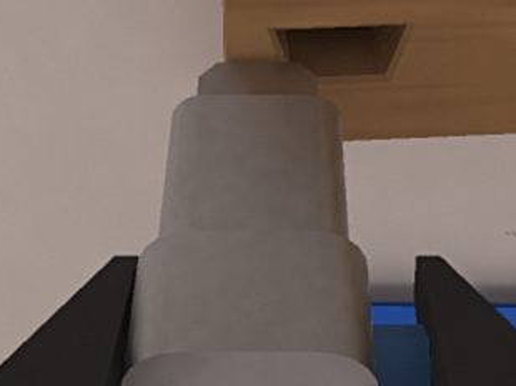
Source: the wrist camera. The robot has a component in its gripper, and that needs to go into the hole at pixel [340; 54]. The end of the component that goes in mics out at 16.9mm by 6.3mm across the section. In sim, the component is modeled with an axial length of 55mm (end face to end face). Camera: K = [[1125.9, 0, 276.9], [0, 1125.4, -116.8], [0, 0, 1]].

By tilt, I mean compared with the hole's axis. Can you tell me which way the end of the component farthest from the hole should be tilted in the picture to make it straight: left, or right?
Right
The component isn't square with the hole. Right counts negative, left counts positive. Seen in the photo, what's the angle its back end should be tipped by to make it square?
-6°
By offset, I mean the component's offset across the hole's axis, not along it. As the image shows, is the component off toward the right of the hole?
No
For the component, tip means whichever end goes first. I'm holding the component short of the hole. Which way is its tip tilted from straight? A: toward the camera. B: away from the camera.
A
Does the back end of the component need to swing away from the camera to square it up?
No
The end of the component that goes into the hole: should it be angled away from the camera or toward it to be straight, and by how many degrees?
Away from the camera, 9°
